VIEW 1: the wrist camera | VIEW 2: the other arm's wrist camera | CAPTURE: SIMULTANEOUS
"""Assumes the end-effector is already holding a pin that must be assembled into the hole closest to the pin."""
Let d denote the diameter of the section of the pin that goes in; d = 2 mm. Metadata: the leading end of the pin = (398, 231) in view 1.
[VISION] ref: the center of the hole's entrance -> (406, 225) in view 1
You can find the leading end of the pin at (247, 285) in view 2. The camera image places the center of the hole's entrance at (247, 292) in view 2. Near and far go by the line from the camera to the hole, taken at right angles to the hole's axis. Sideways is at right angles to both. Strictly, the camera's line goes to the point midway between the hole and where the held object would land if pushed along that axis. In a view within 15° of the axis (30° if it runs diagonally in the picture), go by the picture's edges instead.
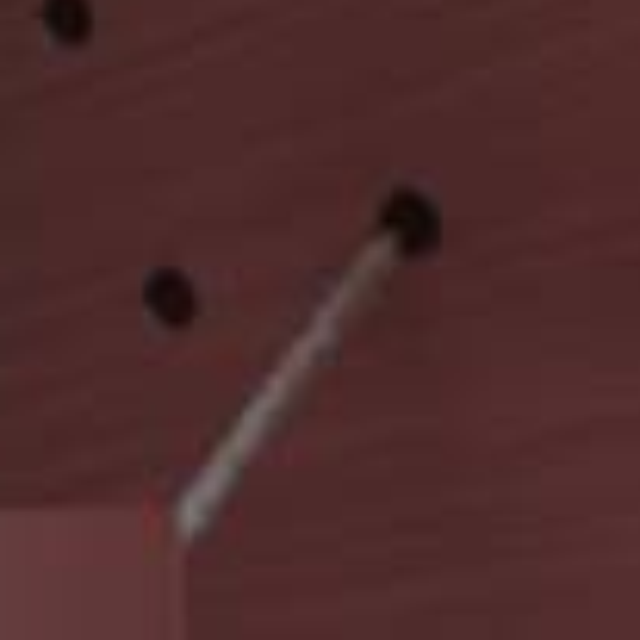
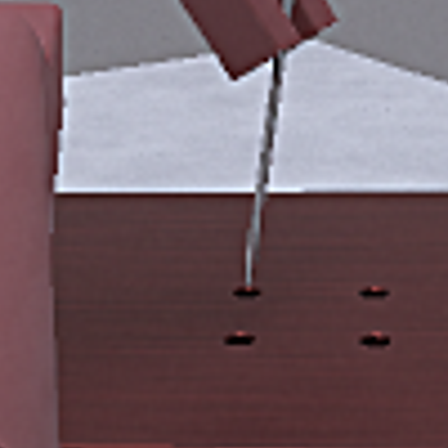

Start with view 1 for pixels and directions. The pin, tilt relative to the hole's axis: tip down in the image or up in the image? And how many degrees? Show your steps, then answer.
Tip at (398, 231)
20 mm back along its center line: (259, 421)
If it were straight, that would be at (238, 309)
The difference has a component of 111.9 px down in the image
At about 15.83 px/mm, that's 111.9 / 15.83 = 7.1 mm
Its back end leans asin(7.1 / 20) = 21° that way, so its tip points up in the image
So: 21° up
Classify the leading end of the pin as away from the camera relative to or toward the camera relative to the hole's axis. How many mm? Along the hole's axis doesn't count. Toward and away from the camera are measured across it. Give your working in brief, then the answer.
View 1: tip at (398, 231), hole at (406, 225)
View 2: tip at (247, 285), hole at (247, 292)
Let g be the gap along the axis, d the offset away from view 1's camera, and s the offset downward in view 1
s ≈ 0.1 mm
In view 1 it looks 0.7 mm out along the axis: 0.55 g + 0.83 d = 0.7
In view 2 it looks 1.1 mm out along the axis: 0.94 g + 0.02 d + 0.35 s = 1.1
Solving: g = 1.1 mm, d = 0.1 mm
So: 0.1 mm away
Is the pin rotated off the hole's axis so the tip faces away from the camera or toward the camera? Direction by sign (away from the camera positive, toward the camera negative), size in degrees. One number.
-12
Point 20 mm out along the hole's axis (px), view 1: (249, 302)
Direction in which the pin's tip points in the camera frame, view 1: [0.48, -0.62, 0.62]
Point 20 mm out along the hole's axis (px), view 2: (244, 184)
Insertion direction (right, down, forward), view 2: [0.05, 0.96, 0.29]
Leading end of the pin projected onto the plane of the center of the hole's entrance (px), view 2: (247, 291)
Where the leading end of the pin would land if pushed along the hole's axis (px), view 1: (406, 227)
